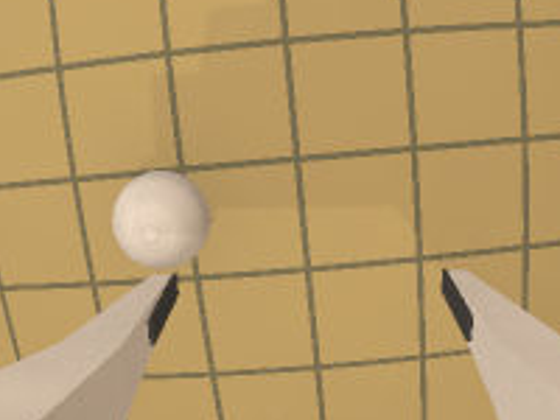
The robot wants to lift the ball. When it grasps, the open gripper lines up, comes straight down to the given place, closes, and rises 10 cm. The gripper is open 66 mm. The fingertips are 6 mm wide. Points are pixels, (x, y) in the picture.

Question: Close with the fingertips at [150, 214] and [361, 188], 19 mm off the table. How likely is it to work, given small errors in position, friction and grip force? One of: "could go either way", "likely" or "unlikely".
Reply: unlikely
